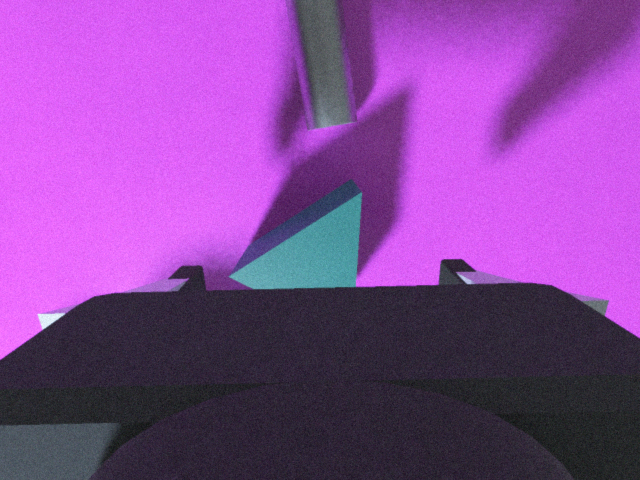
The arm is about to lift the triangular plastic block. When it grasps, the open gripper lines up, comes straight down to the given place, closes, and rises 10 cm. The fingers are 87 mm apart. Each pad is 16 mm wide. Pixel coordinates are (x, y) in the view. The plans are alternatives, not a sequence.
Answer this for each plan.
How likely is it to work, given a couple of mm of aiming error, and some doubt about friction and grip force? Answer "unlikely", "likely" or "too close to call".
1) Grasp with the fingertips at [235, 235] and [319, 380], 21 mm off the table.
too close to call
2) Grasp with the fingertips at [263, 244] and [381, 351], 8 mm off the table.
unlikely
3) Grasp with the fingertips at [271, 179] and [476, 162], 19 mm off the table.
unlikely
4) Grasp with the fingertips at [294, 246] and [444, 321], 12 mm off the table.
unlikely
